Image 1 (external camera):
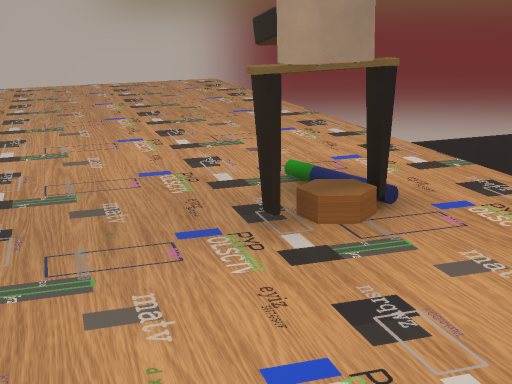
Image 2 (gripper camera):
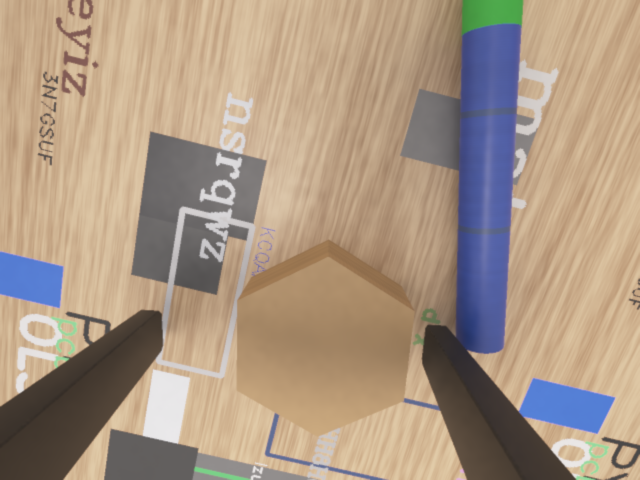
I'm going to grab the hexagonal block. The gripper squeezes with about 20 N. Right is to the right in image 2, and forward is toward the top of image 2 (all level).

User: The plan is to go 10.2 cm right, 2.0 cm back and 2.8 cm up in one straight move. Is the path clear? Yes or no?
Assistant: No
